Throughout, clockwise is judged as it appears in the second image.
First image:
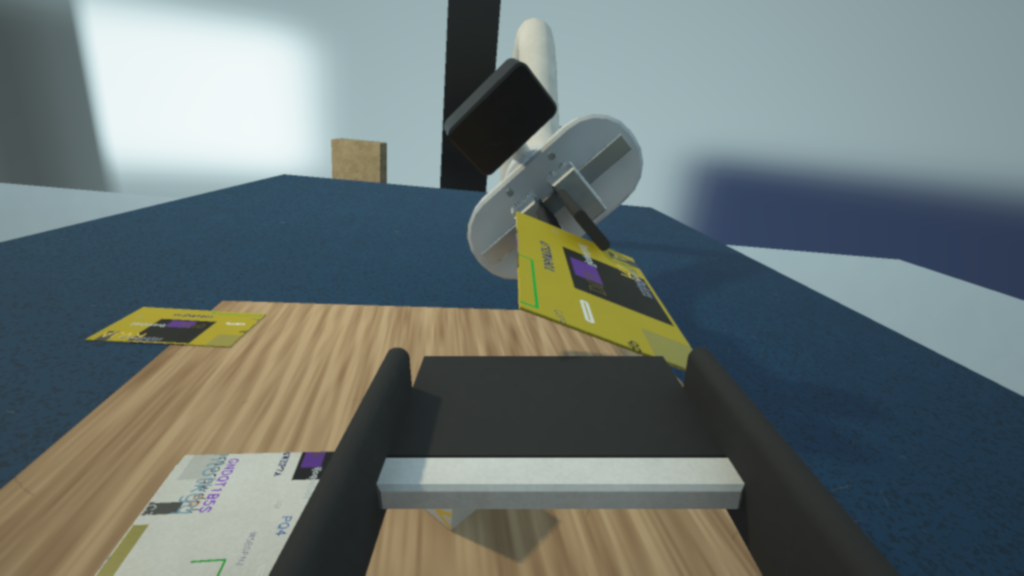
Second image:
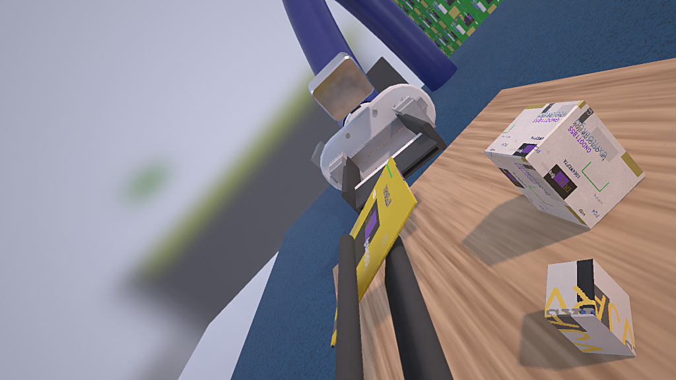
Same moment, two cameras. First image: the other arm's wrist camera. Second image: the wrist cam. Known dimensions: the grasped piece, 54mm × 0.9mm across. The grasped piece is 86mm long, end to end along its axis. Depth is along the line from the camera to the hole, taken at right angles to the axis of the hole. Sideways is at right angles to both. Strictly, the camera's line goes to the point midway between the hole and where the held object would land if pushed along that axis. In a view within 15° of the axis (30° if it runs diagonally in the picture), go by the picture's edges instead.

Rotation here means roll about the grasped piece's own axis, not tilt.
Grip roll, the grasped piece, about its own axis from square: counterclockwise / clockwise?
clockwise

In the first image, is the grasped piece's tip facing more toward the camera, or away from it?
toward

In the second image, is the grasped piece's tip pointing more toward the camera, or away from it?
away

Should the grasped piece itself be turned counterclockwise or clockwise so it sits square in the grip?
counterclockwise
